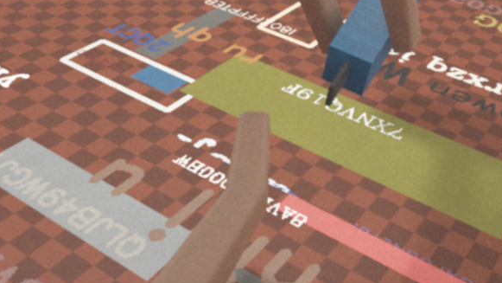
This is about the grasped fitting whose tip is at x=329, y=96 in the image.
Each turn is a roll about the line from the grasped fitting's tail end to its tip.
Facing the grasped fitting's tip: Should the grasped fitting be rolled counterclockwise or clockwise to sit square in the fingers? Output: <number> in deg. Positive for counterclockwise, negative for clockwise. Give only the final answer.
28.2
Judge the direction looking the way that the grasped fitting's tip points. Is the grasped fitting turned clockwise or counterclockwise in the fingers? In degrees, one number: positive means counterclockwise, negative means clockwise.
28.2
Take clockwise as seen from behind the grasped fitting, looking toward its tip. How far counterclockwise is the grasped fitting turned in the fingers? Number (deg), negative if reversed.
28.2
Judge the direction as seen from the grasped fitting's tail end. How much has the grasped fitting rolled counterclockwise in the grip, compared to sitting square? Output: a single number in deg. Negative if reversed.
28.2
